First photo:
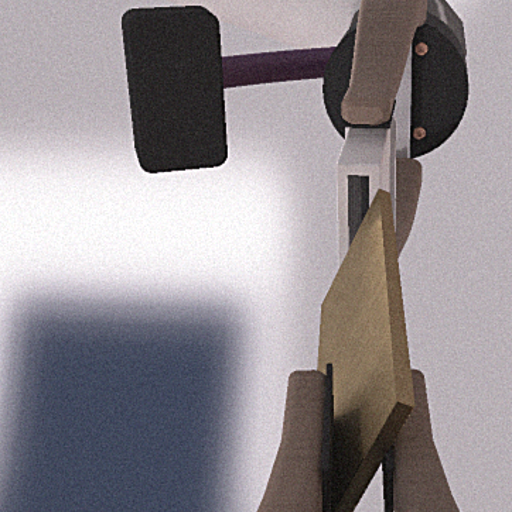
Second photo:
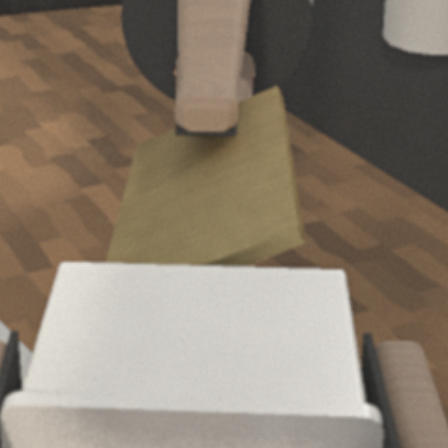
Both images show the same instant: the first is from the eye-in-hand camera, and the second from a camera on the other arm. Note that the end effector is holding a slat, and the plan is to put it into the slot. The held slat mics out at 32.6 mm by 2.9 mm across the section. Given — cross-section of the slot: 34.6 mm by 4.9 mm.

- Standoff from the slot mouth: 4.6 mm
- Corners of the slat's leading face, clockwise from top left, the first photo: [378, 187], [390, 192], [332, 308], [321, 304]
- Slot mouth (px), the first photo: [359, 243]
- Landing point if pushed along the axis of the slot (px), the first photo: [356, 241]
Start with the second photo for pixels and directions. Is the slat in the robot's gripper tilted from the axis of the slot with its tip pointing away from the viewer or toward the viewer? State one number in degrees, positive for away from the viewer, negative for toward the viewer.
-6.2
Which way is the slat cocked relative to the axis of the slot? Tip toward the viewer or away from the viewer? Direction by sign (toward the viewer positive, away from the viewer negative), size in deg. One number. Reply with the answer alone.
6.2
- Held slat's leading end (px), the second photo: [198, 275]
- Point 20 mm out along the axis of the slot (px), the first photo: [349, 285]
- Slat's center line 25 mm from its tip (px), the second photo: [202, 211]
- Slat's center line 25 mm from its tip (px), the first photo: [355, 305]
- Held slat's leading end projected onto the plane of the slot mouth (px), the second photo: [196, 292]
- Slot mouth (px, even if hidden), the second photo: [201, 295]
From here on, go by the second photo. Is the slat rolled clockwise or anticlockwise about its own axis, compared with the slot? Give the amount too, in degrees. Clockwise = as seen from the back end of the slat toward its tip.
24.5° clockwise
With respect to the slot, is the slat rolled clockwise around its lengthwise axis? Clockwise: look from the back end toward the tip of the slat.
Yes
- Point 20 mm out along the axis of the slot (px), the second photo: [206, 227]
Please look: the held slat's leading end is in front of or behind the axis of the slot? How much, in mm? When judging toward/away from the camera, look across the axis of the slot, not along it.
0.5 mm in front
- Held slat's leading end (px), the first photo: [354, 250]
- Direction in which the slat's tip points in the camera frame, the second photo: [-0.04, 0.31, -0.95]
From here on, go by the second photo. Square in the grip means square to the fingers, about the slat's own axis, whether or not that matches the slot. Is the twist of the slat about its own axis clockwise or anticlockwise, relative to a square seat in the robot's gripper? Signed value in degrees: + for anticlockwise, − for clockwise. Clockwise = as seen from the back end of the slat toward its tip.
-24.5
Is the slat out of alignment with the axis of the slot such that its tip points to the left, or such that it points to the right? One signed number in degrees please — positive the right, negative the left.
0.2
